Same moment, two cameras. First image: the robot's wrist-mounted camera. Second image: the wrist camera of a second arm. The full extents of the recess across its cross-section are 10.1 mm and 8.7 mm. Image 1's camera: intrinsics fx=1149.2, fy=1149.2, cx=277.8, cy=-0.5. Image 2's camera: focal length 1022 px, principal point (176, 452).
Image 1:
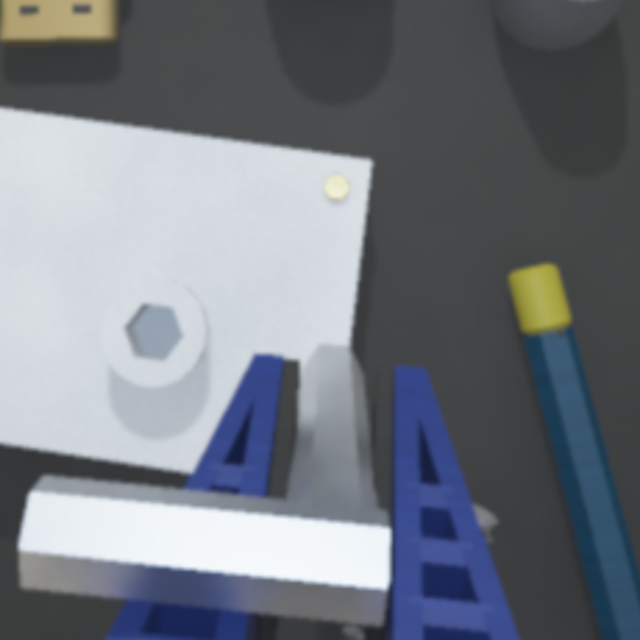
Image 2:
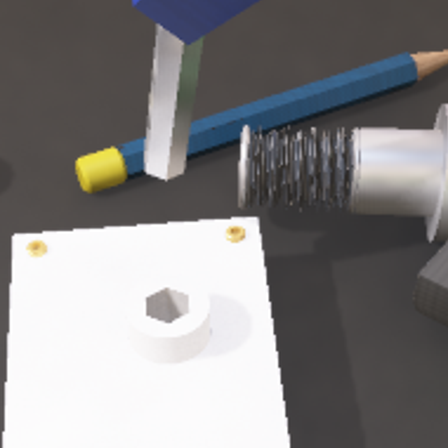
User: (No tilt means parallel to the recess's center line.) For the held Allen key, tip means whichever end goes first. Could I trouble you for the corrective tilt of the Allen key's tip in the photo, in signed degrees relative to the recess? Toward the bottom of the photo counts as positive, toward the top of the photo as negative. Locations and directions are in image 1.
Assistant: +8.9°

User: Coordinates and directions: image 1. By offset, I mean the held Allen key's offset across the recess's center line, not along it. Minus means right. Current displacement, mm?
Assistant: -29.0 mm

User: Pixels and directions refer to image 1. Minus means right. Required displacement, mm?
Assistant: 29.0 mm

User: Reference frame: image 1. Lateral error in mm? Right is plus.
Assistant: 29.0 mm

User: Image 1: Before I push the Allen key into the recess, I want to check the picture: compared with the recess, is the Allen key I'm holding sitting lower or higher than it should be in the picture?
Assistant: lower
